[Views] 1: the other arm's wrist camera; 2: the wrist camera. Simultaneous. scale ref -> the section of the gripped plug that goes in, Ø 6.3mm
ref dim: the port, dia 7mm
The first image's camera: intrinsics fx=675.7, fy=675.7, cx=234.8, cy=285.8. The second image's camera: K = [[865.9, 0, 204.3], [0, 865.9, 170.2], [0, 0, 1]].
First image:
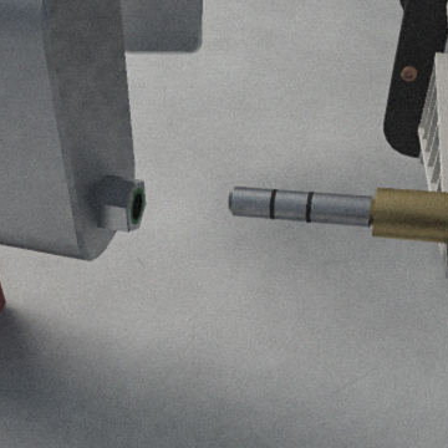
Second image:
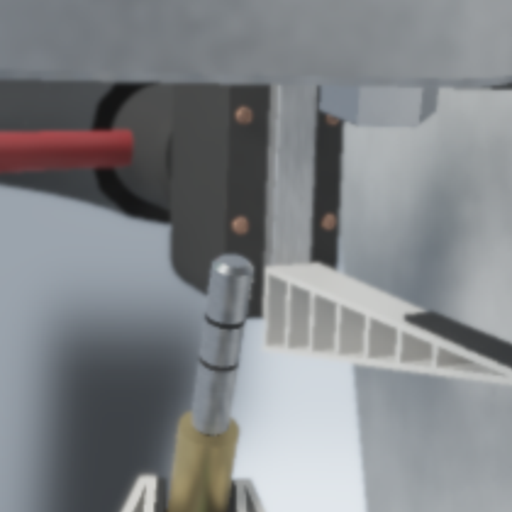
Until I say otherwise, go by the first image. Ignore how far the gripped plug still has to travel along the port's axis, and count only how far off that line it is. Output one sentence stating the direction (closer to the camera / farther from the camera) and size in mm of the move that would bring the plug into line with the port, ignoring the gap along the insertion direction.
Move it 22 mm farther from the camera.
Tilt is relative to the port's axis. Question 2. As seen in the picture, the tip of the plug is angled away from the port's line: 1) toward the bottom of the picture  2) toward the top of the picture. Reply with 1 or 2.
1
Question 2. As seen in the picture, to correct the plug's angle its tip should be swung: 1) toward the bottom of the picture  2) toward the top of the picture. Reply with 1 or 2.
2
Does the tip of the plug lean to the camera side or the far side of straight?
It leans to the far side, by 4°.
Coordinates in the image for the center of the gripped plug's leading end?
(230, 200)
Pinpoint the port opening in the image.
(137, 206)
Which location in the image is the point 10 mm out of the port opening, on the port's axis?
(175, 212)
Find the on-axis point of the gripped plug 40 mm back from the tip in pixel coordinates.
(426, 216)
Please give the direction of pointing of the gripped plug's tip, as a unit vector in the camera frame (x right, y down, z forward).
[-0.97, -0.11, 0.23]
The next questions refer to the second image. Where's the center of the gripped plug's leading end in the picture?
(233, 260)
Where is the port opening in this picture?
(377, 113)
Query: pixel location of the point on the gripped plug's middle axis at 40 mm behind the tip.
(202, 477)
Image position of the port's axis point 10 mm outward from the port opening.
(371, 188)
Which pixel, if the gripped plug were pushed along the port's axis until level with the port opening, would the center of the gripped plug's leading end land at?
(239, 83)
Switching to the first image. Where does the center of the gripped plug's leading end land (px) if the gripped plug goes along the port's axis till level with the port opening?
(108, 180)
